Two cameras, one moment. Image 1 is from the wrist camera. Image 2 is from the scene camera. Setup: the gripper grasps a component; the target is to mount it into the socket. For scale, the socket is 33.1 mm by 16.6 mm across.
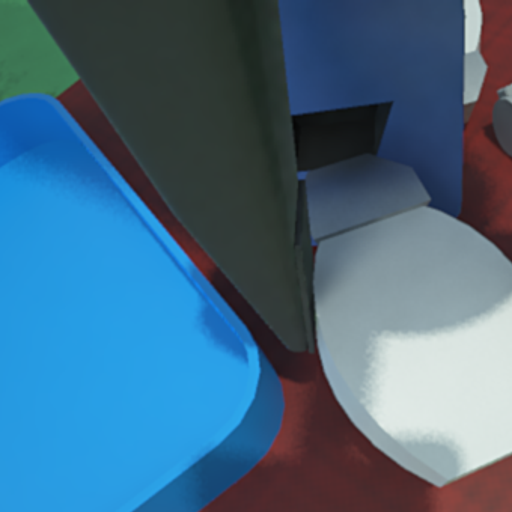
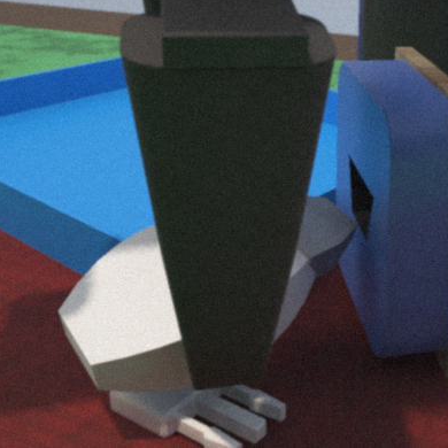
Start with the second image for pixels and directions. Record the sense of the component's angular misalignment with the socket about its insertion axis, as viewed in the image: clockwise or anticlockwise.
clockwise
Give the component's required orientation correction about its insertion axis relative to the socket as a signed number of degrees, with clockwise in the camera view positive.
-11°
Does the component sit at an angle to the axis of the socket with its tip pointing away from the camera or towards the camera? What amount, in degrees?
Away, 18 deg
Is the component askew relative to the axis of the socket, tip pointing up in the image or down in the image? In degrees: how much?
Up, 19 deg
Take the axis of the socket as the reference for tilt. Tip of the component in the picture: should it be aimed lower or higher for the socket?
lower
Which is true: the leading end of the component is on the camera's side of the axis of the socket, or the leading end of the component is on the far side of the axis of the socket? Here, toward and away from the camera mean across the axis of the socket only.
Far side
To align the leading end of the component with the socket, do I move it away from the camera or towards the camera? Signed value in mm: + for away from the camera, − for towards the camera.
-1.0
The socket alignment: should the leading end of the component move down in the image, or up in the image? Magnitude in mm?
Up, 5.4 mm
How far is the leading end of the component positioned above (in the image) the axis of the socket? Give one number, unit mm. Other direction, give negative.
-5.4
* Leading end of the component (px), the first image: [337, 173]
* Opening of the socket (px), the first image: [328, 141]
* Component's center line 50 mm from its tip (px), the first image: [430, 346]
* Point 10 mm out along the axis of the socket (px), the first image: [326, 171]
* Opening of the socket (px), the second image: [359, 200]
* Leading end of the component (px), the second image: [342, 220]
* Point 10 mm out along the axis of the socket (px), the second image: [325, 203]
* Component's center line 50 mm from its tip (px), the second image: [182, 298]
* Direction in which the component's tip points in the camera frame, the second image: [0.77, -0.34, 0.54]
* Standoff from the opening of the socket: 5.4 mm
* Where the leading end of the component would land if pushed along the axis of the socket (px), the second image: [360, 219]
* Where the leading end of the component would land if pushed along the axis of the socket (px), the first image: [338, 157]
